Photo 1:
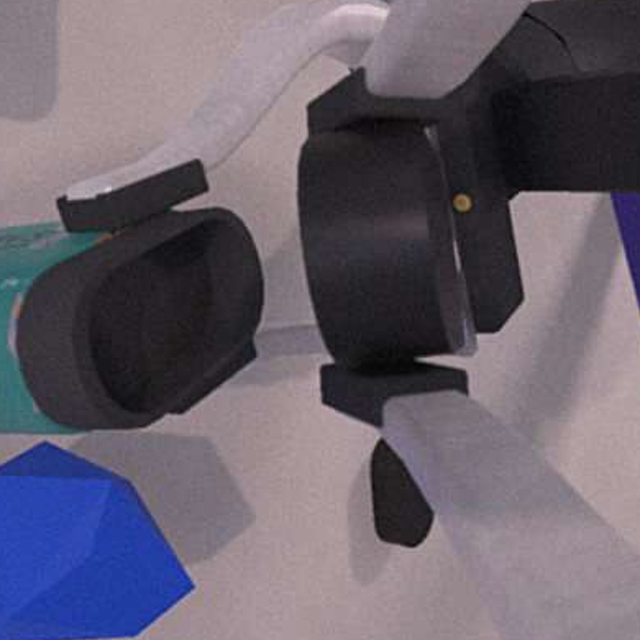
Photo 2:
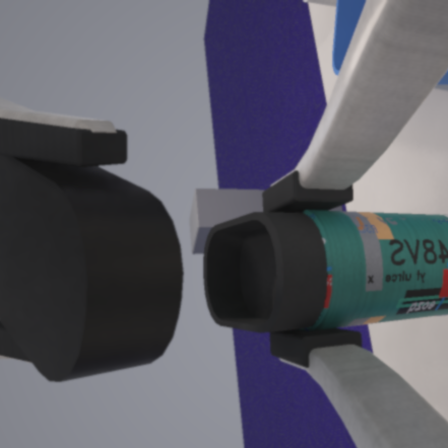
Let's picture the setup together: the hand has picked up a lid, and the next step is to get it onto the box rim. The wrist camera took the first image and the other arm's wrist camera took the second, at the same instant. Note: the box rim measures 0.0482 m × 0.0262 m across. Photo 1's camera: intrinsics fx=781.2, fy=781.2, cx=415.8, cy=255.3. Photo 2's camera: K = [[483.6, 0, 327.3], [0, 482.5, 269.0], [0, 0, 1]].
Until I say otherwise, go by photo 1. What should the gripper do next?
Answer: Swing the lid's tail end 4° toward the bottom of the picture and 16° to the near side, pivoting on its leading end. Roll it 22° counterclockwise, as seen from its tail end. Move the lid 0.0060 m toward the bottom of the picture and 0.0029 m to the near side. Then push it straight on.
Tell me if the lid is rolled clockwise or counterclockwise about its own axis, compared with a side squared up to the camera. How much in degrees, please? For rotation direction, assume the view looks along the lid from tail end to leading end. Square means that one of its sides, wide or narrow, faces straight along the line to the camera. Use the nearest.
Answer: clockwise, 6°
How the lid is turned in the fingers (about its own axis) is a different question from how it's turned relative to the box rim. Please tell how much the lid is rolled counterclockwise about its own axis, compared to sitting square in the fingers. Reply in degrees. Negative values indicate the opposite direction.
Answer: -4
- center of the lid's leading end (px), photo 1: [346, 258]
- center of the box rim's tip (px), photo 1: [184, 308]
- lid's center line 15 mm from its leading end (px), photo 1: [443, 244]
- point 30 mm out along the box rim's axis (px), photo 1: [350, 298]
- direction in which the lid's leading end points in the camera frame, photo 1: [-0.98, 0.15, 0.10]
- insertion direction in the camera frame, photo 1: [-0.93, 0.07, 0.37]
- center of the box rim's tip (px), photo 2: [236, 273]
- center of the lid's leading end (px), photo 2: [108, 255]
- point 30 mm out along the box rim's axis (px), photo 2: [96, 279]
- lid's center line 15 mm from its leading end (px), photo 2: [21, 257]
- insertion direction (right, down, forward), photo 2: [0.84, -0.04, 0.54]
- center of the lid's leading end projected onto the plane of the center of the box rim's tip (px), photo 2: [242, 252]
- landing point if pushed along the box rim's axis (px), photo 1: [193, 270]
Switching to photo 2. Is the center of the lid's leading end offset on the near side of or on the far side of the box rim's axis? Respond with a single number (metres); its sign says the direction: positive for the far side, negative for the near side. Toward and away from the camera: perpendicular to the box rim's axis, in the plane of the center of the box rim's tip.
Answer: -0.0046
